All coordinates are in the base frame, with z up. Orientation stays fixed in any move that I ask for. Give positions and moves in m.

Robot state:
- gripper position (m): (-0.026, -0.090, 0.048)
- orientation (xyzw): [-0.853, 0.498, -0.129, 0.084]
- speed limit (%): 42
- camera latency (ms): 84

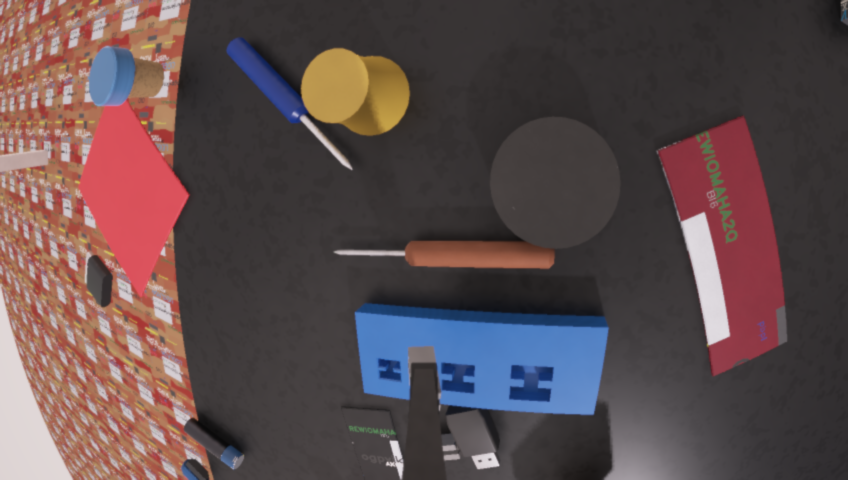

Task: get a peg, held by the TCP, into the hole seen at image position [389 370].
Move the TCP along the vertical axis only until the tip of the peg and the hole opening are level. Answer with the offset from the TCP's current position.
(0.000, 0.000, -0.015)
